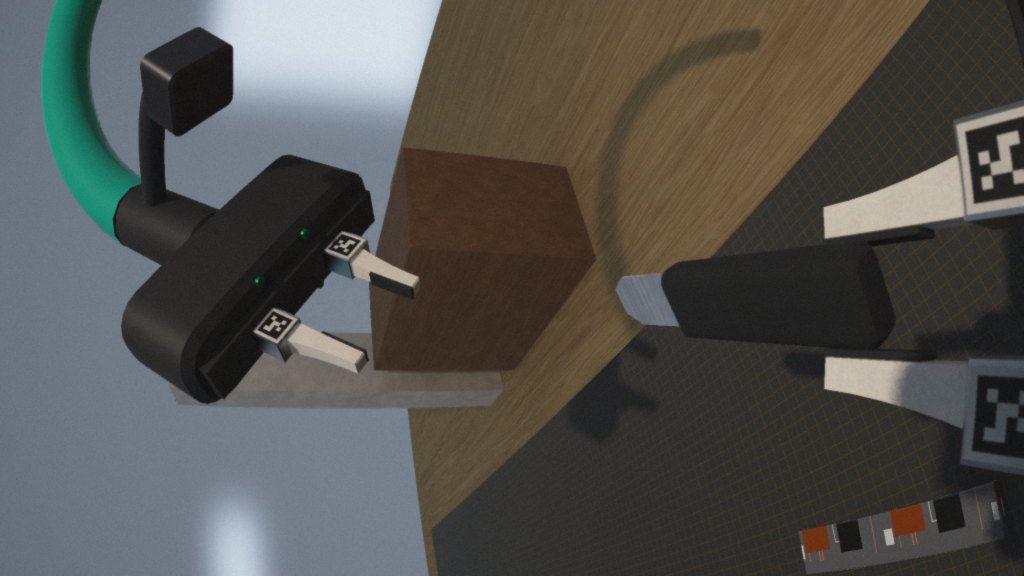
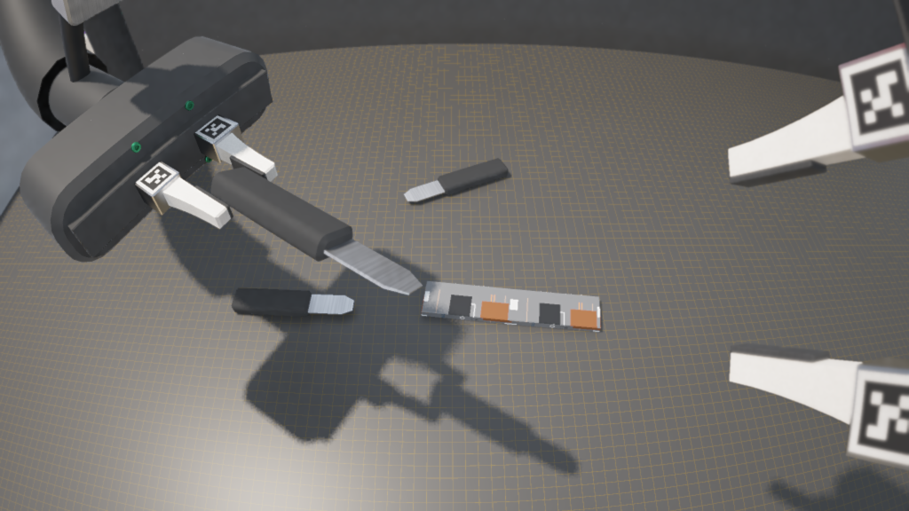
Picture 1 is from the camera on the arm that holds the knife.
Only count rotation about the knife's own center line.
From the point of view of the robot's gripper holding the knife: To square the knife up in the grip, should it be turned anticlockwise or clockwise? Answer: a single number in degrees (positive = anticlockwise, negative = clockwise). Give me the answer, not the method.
-31

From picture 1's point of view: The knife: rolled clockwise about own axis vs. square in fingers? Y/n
no

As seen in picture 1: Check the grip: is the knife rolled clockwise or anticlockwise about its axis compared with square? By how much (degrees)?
31° anticlockwise

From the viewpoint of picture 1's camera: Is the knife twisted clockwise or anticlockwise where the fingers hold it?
anticlockwise
